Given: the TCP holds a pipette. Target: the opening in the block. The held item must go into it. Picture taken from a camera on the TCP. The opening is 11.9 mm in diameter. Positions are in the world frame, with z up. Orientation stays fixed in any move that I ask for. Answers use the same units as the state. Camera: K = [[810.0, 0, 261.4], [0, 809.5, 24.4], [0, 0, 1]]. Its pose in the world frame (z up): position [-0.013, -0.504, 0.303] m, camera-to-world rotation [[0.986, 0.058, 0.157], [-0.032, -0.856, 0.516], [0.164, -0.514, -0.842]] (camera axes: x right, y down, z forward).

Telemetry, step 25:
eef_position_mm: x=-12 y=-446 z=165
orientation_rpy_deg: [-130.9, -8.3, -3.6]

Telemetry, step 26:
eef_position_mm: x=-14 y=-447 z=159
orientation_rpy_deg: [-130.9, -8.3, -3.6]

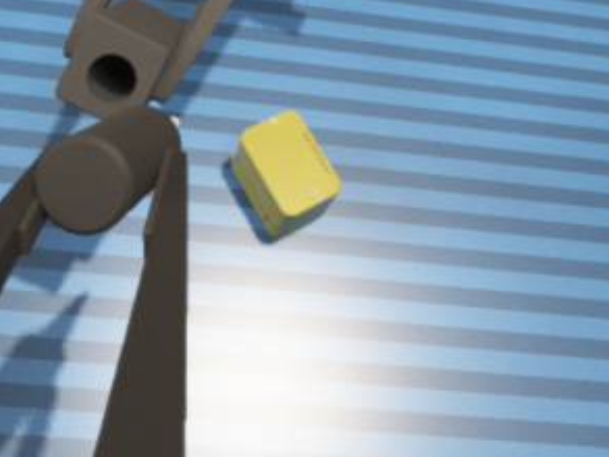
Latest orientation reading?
[-130.9, -8.3, -3.6]
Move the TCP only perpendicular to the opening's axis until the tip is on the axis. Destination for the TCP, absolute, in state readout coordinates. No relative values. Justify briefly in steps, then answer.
Now at x=-14 y=-447 z=159
Move by x=-16 y=9 z=4
x: -14 - 16 = -30
y: -447 + 9 = -438
z: 159 + 4 = 163
Answer: x=-30 y=-438 z=163
